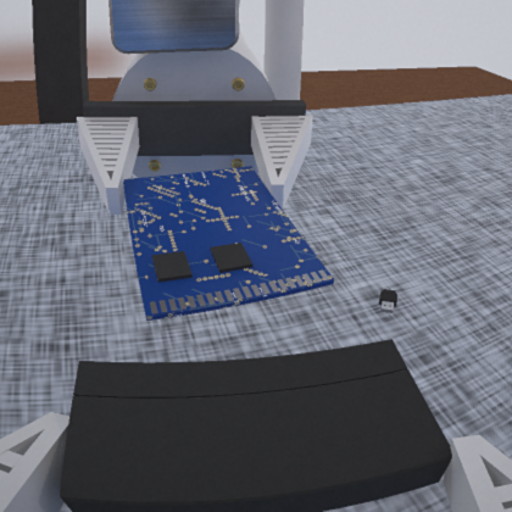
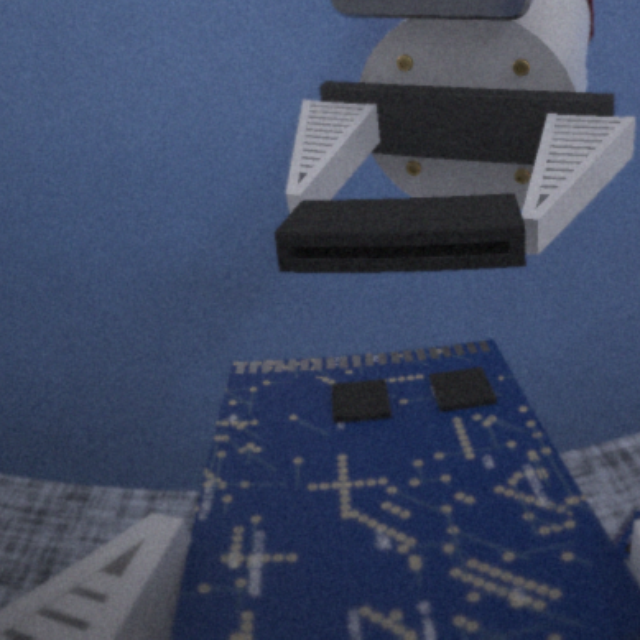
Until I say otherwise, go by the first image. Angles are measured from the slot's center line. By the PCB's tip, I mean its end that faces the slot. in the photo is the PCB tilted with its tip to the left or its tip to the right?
right

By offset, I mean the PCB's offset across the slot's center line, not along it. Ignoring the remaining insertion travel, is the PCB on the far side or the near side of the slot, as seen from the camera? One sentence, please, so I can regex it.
It is on the far side.

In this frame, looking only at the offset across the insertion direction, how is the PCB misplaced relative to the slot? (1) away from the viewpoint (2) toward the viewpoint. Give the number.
1

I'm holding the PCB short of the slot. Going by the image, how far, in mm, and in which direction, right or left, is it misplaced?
3.1 mm, right

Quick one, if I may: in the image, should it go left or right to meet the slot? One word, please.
left

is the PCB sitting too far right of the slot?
yes
